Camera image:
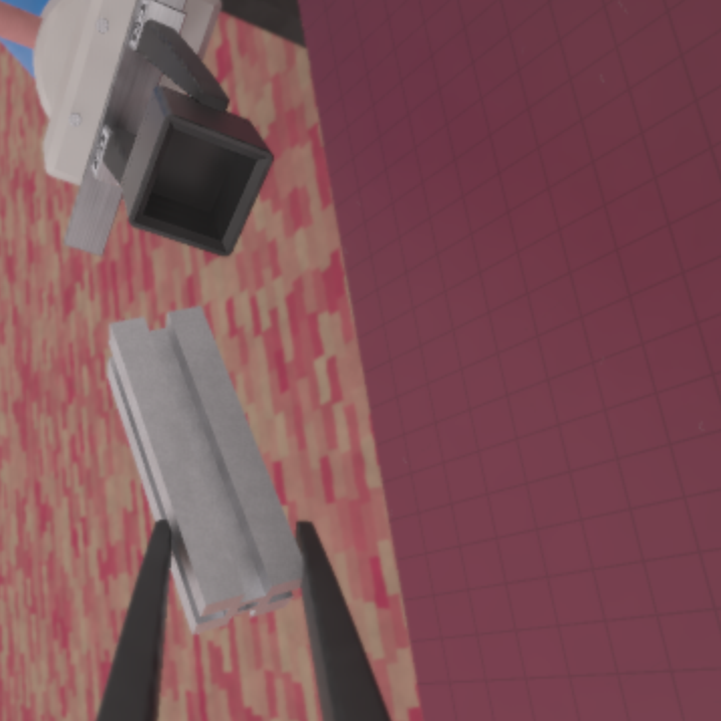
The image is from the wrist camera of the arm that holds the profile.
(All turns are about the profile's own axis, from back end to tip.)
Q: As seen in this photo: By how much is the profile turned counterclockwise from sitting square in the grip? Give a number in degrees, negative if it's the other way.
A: -8

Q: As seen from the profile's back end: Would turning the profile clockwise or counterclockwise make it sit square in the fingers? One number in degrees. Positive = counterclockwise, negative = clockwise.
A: 8

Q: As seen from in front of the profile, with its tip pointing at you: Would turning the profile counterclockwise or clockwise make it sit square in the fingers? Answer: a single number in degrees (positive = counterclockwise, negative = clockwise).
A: -8

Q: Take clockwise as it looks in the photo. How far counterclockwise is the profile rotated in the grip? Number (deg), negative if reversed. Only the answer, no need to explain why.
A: -8
